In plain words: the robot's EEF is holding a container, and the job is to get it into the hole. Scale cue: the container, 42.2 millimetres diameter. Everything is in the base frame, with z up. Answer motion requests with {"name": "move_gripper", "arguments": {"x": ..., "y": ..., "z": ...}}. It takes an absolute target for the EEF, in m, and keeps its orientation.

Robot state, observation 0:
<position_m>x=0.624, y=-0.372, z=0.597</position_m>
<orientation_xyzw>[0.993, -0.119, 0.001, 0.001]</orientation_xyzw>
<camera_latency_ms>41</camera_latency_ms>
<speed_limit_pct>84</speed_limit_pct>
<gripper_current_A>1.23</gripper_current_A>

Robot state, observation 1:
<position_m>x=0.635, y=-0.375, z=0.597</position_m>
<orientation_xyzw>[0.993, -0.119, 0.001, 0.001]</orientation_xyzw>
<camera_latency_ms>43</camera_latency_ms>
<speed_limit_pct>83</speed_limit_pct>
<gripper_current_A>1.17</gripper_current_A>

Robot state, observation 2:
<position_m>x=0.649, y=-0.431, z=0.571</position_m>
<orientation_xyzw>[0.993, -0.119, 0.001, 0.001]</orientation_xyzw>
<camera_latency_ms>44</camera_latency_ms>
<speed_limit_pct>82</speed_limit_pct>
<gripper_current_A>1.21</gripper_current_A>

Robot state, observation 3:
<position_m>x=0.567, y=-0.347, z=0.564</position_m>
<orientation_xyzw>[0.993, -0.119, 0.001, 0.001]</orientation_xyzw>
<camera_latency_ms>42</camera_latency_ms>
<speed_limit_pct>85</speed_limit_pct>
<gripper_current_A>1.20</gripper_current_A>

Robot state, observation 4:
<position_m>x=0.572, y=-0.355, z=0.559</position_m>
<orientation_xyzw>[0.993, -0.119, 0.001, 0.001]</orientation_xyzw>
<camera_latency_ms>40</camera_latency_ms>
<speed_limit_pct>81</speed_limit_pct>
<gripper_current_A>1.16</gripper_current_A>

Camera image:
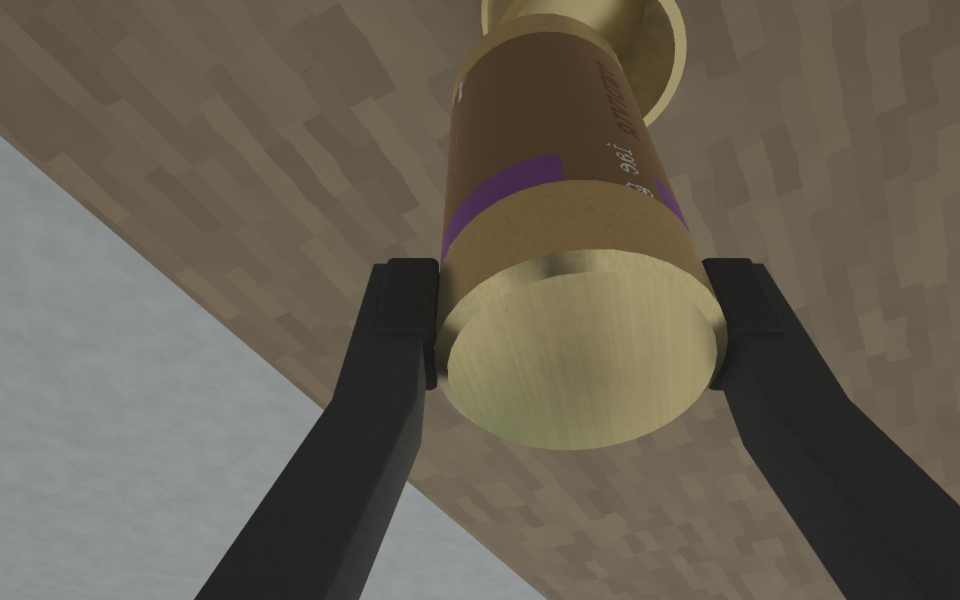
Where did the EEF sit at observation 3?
x=0.567, y=-0.347, z=0.564
